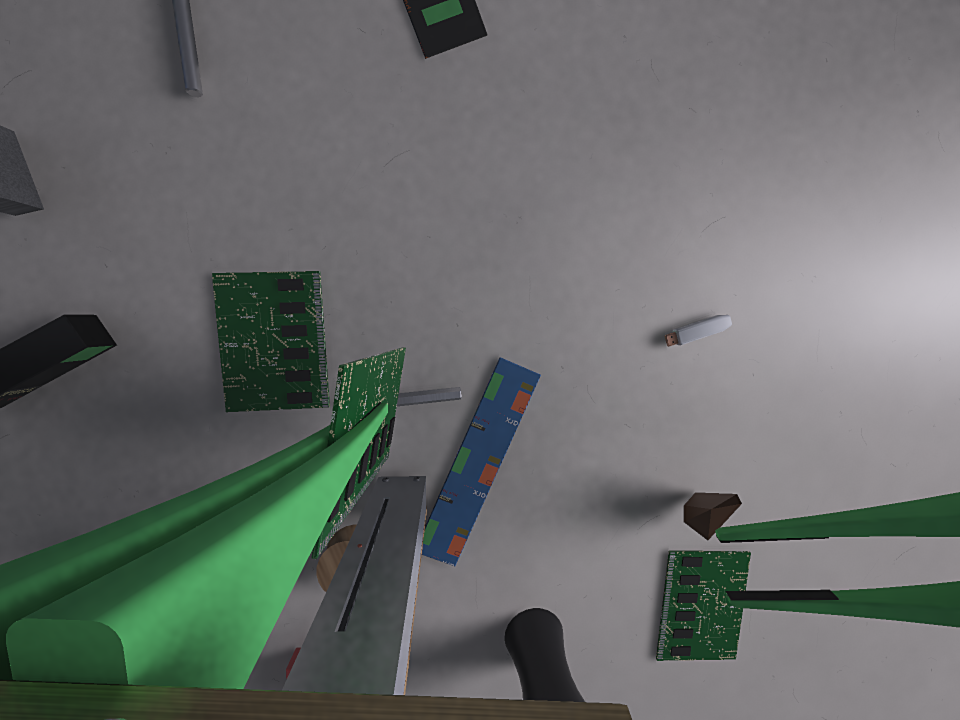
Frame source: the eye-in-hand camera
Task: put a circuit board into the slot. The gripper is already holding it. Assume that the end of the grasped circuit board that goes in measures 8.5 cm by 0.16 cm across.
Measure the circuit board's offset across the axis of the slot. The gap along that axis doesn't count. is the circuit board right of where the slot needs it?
no

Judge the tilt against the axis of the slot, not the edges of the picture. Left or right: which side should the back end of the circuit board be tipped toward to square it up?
Left

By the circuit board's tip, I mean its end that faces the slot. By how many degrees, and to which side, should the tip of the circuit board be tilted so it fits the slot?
8.7° to the right

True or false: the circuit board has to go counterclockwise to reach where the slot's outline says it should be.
True.

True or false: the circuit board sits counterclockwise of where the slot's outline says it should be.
False.
